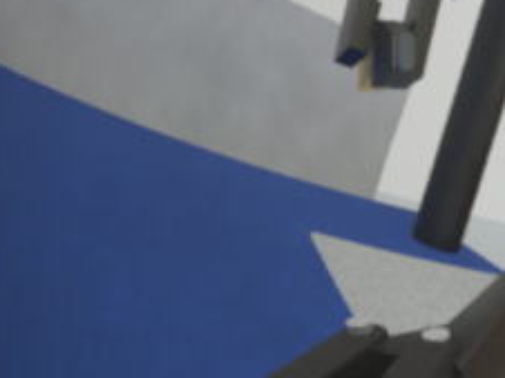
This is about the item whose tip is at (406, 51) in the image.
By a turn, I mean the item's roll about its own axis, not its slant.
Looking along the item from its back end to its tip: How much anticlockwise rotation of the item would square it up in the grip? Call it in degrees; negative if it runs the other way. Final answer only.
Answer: 18
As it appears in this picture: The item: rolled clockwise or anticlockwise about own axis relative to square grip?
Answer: anticlockwise
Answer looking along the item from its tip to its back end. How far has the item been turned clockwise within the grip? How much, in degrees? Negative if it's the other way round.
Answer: -18
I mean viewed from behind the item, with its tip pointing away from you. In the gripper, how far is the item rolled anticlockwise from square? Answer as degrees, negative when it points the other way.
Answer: -18
